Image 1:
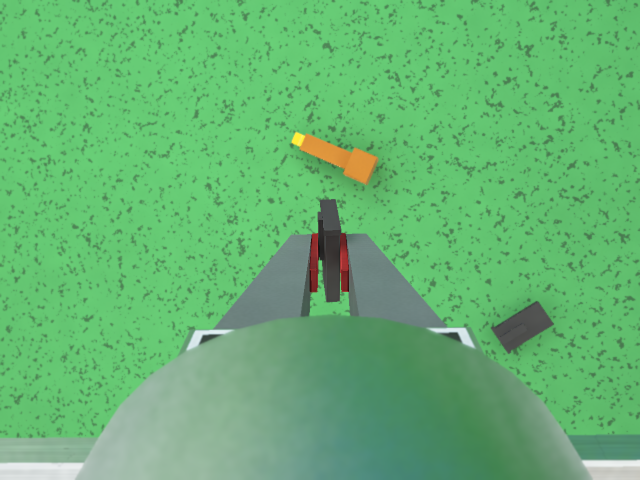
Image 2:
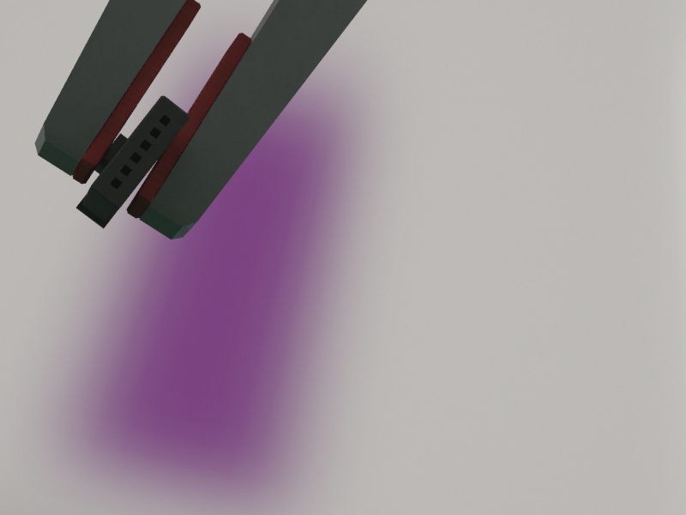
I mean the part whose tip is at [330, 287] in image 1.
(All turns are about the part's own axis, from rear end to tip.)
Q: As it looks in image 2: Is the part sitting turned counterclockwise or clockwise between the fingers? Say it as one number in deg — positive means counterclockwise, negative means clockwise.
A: -5
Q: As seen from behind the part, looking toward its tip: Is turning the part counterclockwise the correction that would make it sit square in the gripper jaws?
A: no
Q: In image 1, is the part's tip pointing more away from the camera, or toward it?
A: away
